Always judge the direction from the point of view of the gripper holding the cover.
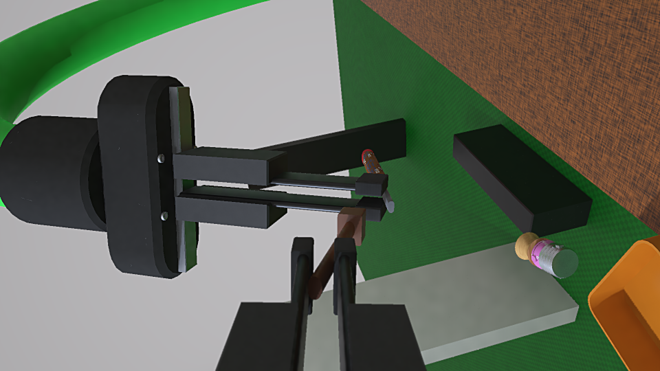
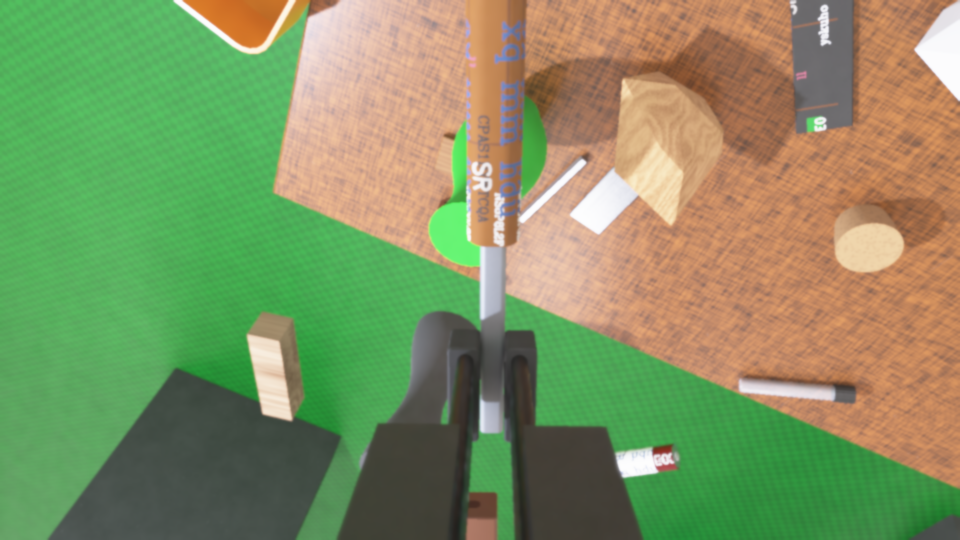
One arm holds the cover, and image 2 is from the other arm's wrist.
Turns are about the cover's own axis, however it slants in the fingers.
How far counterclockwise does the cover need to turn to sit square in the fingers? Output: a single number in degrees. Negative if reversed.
0
